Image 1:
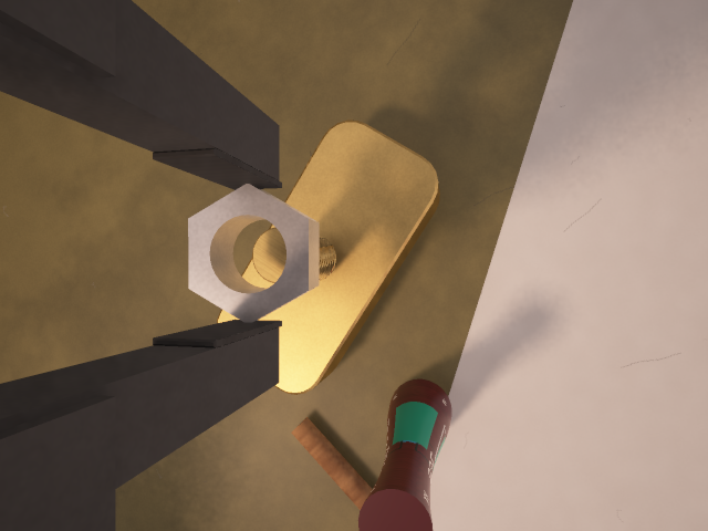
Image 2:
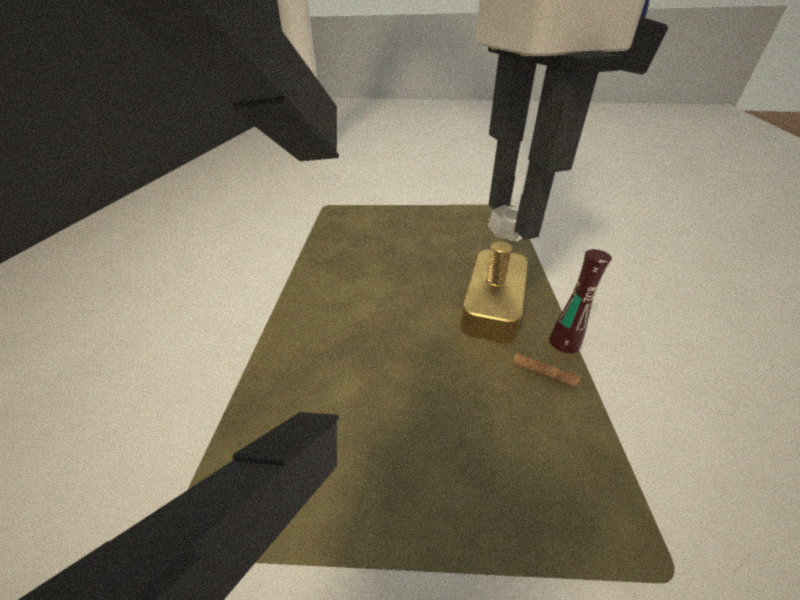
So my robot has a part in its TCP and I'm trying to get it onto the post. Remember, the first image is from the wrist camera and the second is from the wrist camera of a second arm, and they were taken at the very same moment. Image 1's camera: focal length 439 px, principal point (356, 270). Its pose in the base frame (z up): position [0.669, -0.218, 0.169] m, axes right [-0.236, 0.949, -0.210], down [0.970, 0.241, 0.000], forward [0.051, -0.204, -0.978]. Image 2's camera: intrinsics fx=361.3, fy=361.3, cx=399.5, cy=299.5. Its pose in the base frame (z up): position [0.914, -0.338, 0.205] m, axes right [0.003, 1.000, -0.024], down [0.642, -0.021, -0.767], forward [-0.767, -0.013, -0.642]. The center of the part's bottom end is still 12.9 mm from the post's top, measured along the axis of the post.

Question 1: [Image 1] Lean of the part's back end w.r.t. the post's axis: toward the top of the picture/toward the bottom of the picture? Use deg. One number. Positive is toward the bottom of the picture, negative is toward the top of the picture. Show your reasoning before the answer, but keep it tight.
Leading end at (266, 253)
10 mm back along its center line: (253, 254)
If it were straight, that would be at (247, 252)
The difference has a component of 1.5 px toward the bottom of the picture
At about 4.61 px/mm, that's 1.5 / 4.61 = 0.3 mm
Its back end leans asin(0.3 / 10) = 2° that way, so its leading end points toward the top of the picture
Answer: 2
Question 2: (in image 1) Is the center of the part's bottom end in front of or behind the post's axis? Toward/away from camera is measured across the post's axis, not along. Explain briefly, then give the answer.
Image 1: leading end at (266, 253), post at (278, 255)
Image 2: leading end at (507, 231), post at (501, 246)
Let g be the gap along the axis, d the offset away from image 1's camera, and s the offset downward in image 1
s ≈ -0.1 mm
In image 1 it looks 2.7 mm out along the axis: 0.38 g + 0.92 d = 2.7
In image 2 it looks 11.7 mm out along the axis: 0.86 g - 0.22 d - 0.46 s = 11.7
Solving: g = 12.9 mm, d = -2.4 mm
Answer: in front
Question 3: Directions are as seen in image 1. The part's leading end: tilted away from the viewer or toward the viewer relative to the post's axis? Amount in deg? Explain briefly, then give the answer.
If it were straight, the part would be seen about 24° from end-on
It's seen about 16° from end-on
Its back end leans 24 - 16 = 8° toward the viewer, so its leading end points away from the viewer
Answer: 8° away
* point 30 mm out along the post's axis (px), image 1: (220, 250)
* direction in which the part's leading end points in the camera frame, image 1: [0.08, -0.04, 1.00]
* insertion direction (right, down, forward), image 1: [0.21, 0.00, 0.98]
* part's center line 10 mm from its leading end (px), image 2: (511, 218)
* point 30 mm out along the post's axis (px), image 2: (508, 210)
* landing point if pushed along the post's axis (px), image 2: (504, 246)
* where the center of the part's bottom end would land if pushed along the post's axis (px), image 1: (286, 255)
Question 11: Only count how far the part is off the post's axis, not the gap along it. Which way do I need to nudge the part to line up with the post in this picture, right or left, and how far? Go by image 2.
Left, 2.1 mm
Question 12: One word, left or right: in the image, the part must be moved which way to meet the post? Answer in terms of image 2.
left
